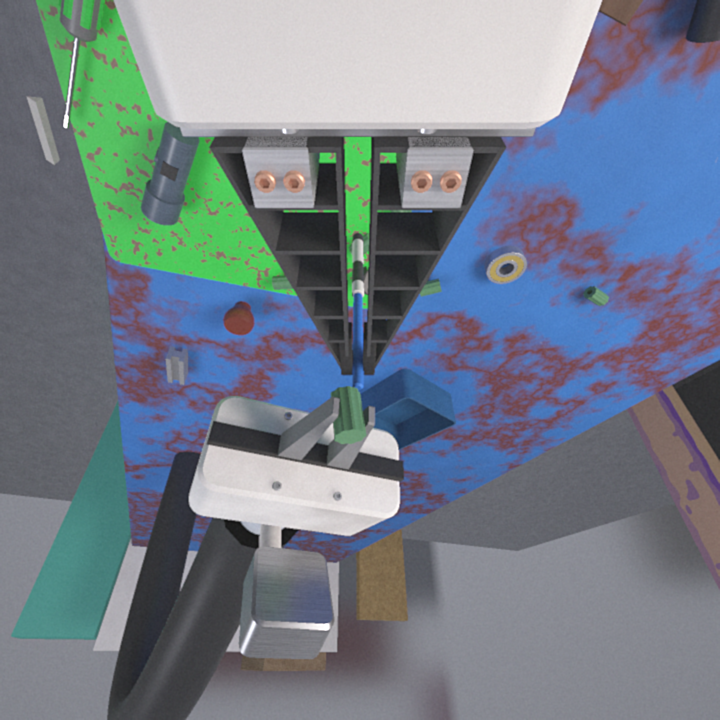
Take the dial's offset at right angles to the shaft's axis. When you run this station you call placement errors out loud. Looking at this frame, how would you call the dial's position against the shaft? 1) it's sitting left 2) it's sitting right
1
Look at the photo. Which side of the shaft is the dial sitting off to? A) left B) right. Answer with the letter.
A
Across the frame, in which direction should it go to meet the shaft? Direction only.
right
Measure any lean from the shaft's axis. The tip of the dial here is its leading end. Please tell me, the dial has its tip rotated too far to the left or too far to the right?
Too far to the left.
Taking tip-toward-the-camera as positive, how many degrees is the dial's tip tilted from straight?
4 degrees
